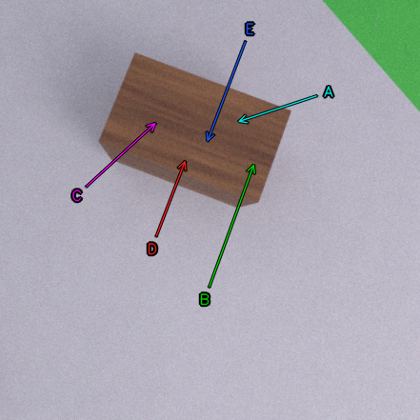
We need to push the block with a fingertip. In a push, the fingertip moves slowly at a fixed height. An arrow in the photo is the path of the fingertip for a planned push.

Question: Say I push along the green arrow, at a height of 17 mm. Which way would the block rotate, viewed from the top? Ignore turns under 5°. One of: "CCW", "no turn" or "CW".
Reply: CCW

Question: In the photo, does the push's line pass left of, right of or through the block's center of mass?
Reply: Right of it

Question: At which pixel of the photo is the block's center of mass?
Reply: [191, 137]

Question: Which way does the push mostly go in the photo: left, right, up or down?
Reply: up

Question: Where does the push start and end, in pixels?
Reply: From [209, 286] to [253, 165]
